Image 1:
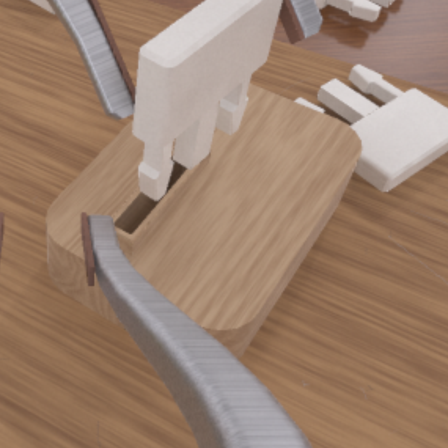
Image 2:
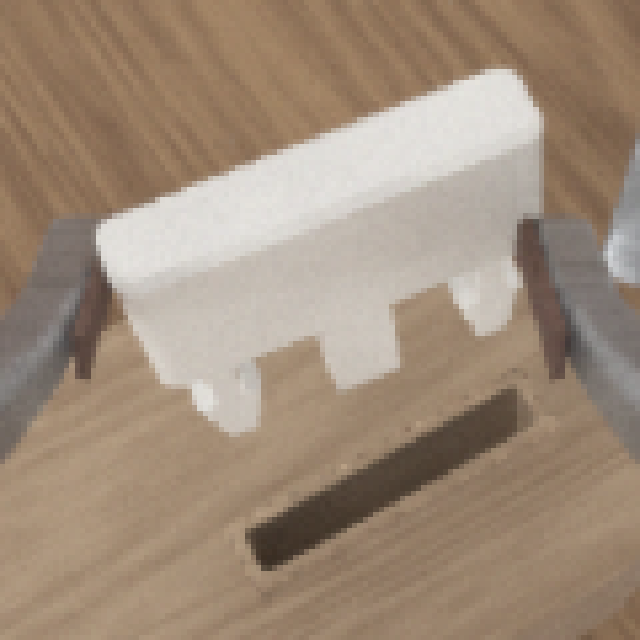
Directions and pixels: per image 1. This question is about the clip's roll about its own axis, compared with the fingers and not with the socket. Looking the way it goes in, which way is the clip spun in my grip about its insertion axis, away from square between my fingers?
Counterclockwise
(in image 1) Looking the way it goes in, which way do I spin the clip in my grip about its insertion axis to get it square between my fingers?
Clockwise
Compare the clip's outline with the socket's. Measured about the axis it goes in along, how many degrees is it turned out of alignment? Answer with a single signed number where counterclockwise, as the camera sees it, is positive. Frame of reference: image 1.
-7 degrees
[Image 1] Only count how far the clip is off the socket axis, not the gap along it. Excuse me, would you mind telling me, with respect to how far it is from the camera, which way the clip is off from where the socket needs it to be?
Too near the camera
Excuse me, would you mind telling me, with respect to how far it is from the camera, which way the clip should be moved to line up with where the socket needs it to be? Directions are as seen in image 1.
Farther from the camera
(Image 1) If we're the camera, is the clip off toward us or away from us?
toward us
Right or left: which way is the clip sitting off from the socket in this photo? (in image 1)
right
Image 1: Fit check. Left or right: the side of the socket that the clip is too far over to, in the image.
Right
